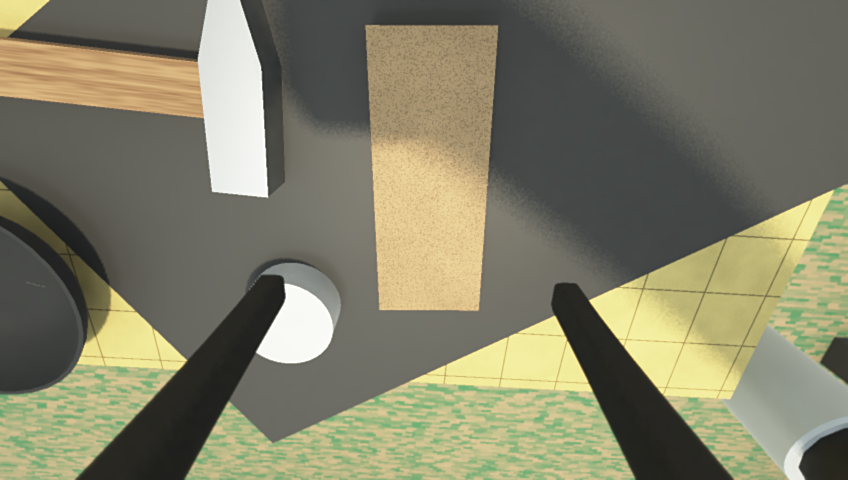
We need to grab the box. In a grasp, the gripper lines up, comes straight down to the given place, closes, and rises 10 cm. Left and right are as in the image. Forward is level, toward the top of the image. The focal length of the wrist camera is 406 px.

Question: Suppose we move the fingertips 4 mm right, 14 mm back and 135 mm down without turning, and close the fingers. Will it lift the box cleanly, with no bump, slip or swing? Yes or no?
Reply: No
